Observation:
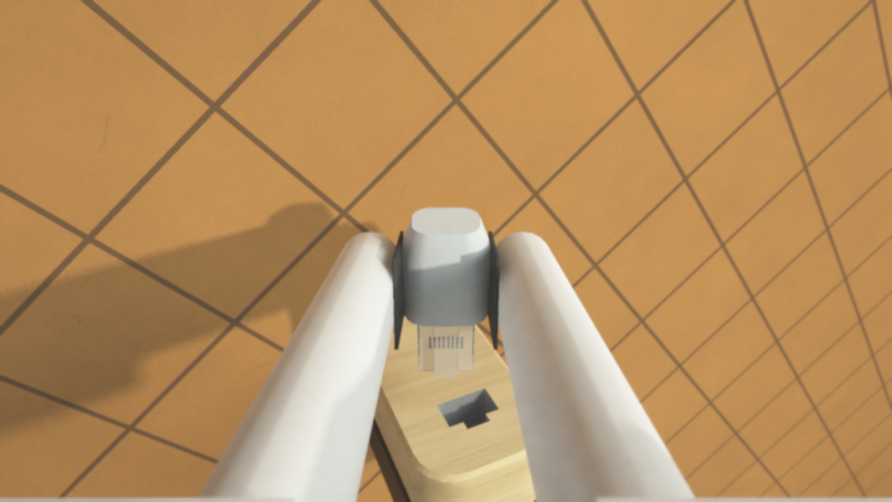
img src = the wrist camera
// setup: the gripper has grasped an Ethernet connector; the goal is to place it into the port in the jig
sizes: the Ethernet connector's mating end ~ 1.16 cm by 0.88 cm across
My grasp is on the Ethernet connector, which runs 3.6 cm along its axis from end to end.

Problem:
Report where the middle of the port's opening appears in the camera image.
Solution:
[467, 407]

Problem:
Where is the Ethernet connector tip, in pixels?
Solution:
[446, 360]

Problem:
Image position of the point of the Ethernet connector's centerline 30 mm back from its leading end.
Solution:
[446, 247]

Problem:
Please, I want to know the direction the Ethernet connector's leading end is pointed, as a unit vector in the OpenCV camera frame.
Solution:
[0.00, 0.82, 0.57]

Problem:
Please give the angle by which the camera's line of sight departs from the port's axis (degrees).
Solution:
43 degrees

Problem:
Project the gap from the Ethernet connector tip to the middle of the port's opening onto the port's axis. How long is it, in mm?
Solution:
11.4 mm

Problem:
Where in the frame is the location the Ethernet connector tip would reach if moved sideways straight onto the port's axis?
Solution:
[466, 369]

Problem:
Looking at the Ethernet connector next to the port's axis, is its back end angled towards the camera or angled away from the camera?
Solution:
Towards

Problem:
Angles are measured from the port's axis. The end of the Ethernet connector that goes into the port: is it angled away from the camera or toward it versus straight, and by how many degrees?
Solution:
Away from the camera, 2°

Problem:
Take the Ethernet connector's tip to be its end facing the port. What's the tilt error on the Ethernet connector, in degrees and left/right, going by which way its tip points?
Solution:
2° left

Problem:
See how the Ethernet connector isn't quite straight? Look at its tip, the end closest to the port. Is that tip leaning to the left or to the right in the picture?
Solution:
Left

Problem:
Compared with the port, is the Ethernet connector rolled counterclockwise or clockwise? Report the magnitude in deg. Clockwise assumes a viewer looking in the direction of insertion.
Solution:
Clockwise, 23 degrees

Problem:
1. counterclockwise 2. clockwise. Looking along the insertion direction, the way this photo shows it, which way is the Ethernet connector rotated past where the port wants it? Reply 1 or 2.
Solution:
2

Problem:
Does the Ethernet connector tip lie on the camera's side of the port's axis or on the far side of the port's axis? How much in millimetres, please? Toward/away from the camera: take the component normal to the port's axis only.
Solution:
Far side, 3.0 mm

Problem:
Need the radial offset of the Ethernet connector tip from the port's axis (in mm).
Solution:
5.3 mm
